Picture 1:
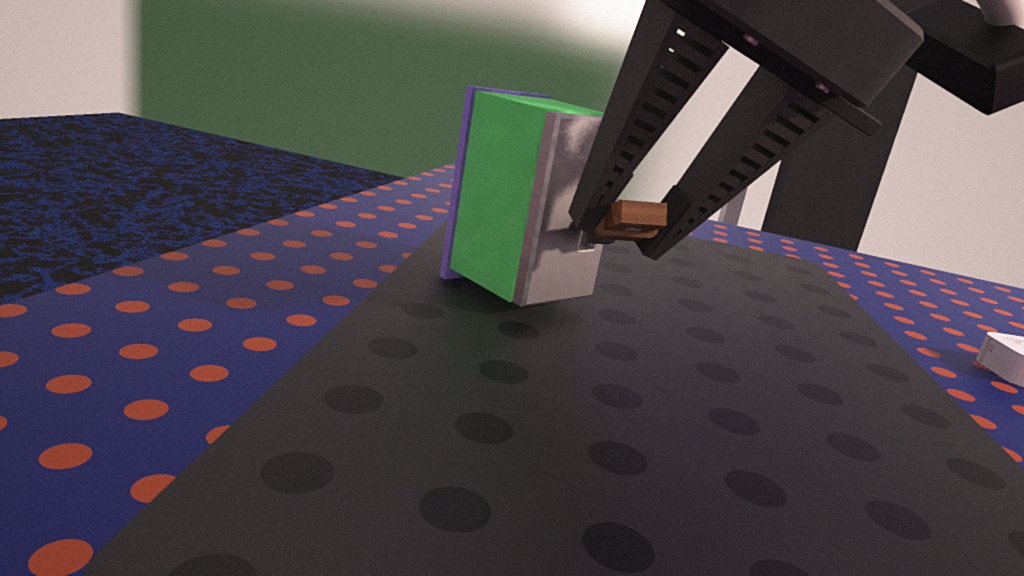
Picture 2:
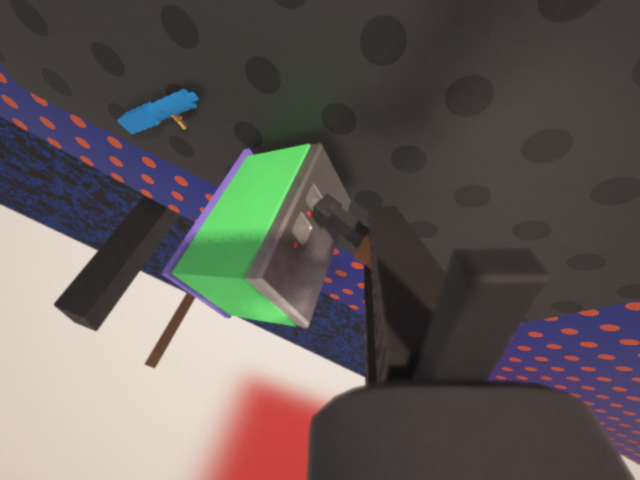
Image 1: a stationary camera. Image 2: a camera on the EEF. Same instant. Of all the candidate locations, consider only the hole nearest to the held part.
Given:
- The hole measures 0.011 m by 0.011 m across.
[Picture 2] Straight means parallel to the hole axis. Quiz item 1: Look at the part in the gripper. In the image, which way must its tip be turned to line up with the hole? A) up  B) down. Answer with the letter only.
B

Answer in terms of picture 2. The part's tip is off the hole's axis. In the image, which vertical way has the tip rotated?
Up

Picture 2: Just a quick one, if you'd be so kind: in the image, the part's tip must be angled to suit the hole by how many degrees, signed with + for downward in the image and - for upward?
+40°

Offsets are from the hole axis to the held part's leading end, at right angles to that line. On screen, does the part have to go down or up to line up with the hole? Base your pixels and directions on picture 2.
Up

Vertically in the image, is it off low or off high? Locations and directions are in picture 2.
Low

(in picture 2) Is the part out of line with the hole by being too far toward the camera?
Yes

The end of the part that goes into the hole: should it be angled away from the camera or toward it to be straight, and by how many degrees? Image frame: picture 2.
Away from the camera, 9°
